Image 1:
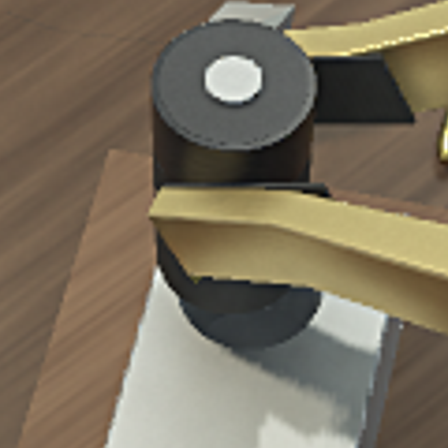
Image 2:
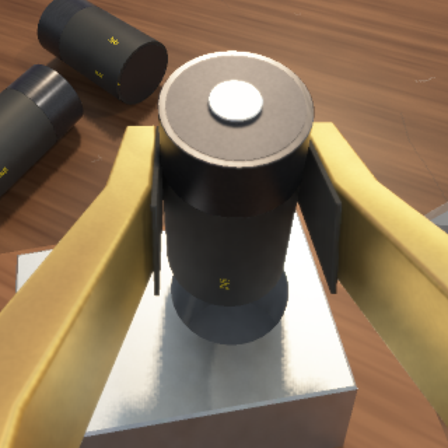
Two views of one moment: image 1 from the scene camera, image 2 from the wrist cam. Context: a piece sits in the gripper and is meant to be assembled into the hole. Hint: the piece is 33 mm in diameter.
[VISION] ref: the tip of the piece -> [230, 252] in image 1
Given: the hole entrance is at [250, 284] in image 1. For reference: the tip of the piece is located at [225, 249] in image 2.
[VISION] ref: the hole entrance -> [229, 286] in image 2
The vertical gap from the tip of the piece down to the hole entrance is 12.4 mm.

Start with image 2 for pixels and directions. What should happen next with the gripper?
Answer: Tilt the piece's upper end 4° to the left and 2° away from the viewer, pivoting on its leading end. Move the piece 0.0043 m toward the viewer. Then push it straight in.
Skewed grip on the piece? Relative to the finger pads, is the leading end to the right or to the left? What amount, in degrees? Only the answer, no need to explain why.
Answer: 0°
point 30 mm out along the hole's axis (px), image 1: [245, 215]
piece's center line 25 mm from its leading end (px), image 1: [231, 187]
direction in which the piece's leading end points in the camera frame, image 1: [-0.02, 0.50, 0.86]
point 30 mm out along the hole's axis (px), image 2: [225, 227]
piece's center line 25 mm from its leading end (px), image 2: [228, 199]
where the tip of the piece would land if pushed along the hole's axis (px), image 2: [227, 272]
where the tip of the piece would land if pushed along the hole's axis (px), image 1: [232, 280]
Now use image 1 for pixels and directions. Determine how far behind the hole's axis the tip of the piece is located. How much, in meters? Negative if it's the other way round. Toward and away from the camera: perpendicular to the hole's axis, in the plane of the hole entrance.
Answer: +0.0016
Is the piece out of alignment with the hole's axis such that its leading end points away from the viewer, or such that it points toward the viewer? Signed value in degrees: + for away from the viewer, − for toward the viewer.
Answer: -3
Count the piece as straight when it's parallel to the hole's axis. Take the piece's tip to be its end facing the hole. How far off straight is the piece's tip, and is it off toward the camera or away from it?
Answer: 3°, toward the camera
